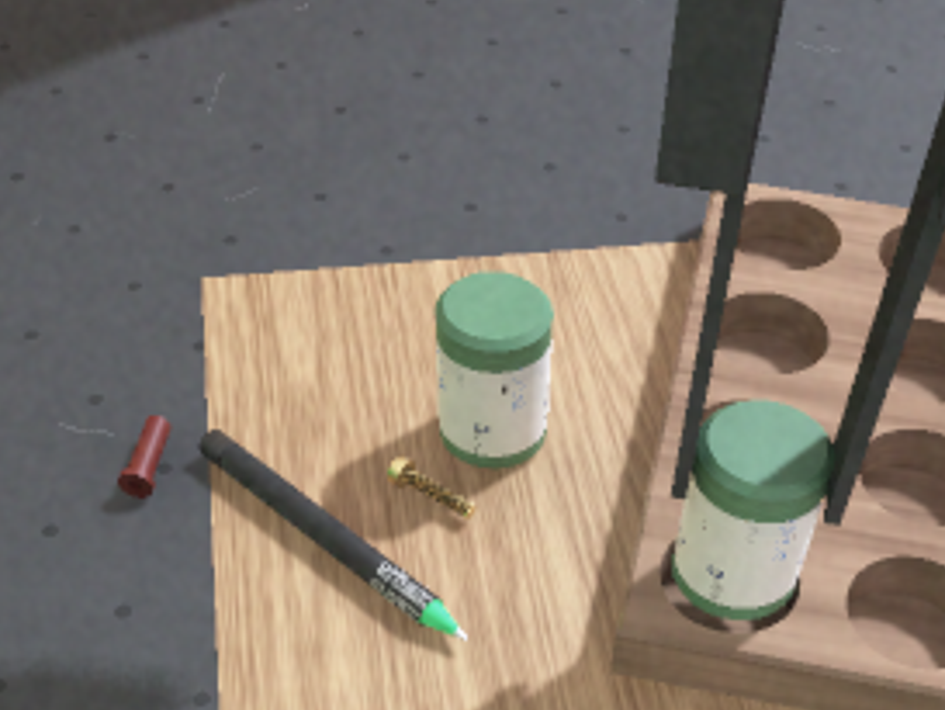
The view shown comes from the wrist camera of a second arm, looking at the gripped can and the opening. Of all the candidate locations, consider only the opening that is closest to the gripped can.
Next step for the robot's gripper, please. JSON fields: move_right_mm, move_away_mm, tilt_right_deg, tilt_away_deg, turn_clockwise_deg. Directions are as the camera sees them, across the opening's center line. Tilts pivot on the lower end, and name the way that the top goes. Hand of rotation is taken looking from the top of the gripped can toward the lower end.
{"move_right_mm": -0.5, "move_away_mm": 0.7, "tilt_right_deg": 0, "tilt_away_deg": 0, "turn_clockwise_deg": 0}
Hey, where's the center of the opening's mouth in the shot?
(730, 576)
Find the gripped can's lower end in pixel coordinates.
(732, 576)
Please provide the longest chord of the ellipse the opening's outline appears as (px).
142 px
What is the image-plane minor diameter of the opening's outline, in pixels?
108 px
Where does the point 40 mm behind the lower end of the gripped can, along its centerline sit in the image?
(765, 451)
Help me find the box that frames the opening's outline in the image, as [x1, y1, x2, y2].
[659, 523, 800, 633]
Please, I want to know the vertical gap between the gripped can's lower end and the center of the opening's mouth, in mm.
1.2 mm
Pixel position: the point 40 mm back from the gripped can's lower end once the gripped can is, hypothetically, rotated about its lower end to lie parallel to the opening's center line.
(765, 451)
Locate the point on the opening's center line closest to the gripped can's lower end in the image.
(731, 573)
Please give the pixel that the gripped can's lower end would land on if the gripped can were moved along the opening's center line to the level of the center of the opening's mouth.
(731, 579)
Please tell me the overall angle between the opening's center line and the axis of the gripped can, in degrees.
0.1°
